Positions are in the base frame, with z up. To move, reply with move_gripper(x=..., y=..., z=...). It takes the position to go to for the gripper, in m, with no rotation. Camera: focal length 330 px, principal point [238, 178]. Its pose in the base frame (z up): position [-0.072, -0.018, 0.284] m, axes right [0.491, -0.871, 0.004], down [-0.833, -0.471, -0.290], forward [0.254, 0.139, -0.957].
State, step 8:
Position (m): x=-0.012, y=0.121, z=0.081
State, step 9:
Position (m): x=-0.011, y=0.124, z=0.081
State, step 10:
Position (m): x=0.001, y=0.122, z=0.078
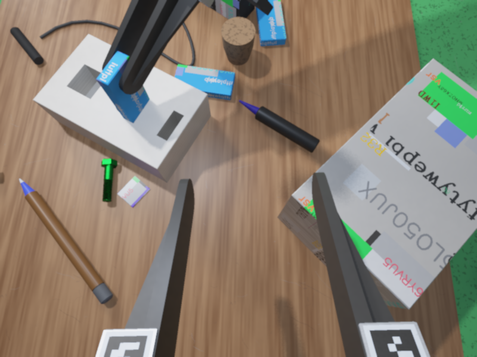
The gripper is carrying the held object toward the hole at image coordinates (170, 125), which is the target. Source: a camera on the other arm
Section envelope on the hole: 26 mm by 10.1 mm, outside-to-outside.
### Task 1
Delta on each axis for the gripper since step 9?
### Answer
x=0.012, y=-0.002, z=-0.003

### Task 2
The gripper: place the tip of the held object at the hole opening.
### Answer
move_gripper(x=0.002, y=0.090, z=0.078)
